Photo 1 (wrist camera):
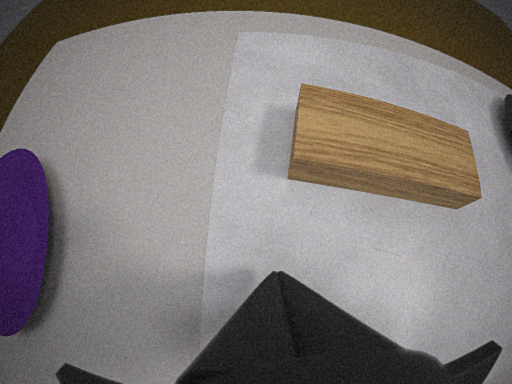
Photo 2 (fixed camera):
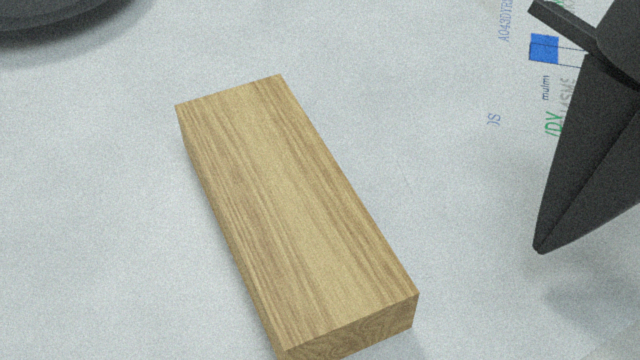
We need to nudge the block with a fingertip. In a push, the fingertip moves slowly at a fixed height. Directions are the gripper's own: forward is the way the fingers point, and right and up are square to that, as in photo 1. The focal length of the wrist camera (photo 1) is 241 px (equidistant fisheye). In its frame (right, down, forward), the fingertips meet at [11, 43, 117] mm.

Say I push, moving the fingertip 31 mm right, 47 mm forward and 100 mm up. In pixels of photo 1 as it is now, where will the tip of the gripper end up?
[317, 102]

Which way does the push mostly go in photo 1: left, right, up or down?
up

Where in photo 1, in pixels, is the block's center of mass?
[394, 150]

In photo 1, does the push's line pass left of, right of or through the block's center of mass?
Left of it

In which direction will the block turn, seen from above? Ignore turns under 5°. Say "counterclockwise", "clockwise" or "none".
clockwise

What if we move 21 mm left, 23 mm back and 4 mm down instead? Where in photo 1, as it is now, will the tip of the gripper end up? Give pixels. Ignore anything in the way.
[231, 307]

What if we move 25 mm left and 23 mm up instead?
[226, 234]
